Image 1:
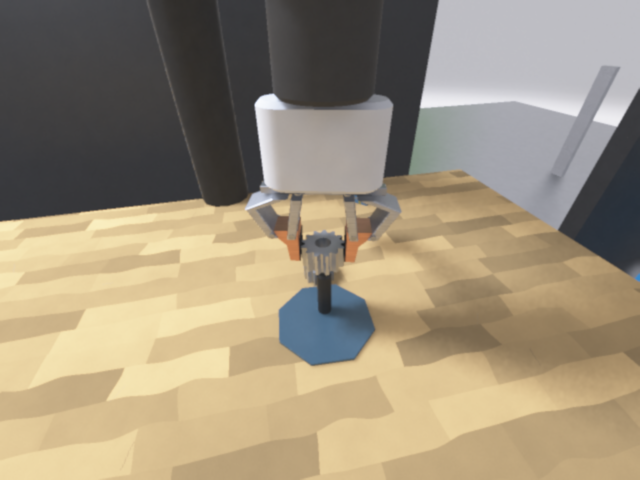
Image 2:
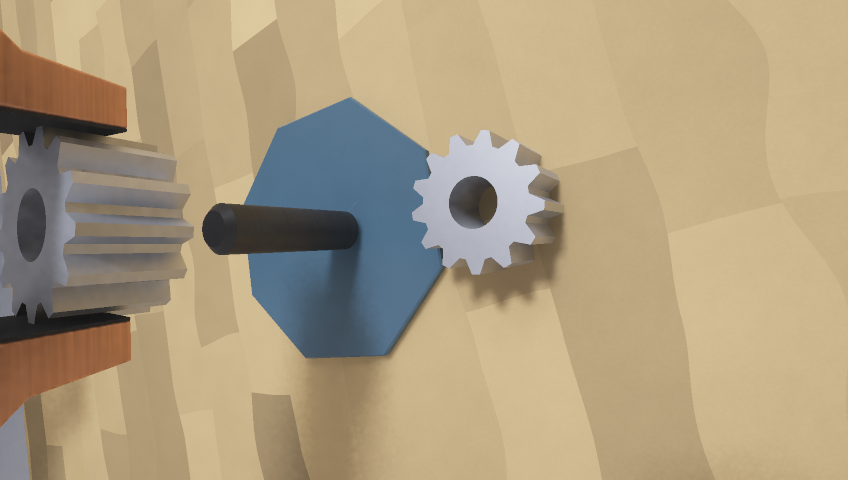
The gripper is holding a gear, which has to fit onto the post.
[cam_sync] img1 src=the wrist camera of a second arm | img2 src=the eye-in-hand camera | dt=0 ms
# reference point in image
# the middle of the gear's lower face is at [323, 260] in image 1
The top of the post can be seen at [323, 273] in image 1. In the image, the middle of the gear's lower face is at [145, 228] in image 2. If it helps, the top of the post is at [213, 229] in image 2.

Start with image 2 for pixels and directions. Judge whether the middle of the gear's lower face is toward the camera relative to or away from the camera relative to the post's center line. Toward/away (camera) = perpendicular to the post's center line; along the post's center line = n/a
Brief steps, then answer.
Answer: Image 2: leading end at [145, 228], post at [213, 229]
Image 1: leading end at [323, 260], post at [323, 273]
Let g be the gap along the axis, d the offset away from image 2's camera, and s the offset downward in image 2
s ≈ 0.0 mm
In image 2 it looks 13.7 mm out along the axis: 0.83 g + 0.55 d = 13.7
In image 1 it looks 10.8 mm out along the axis: 0.73 g - 0.68 d - 0.03 s = 10.8
Solving: g = 15.8 mm, d = 1.1 mm
=> away
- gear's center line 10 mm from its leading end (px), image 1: [323, 251]
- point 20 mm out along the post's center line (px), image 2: [126, 228]
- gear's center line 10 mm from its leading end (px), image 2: [93, 226]
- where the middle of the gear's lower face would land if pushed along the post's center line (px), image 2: [210, 229]
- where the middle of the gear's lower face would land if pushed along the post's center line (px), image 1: [323, 273]
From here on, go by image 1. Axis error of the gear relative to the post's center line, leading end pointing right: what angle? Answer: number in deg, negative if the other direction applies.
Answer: 1
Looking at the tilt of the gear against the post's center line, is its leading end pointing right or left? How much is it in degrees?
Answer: right, 1°
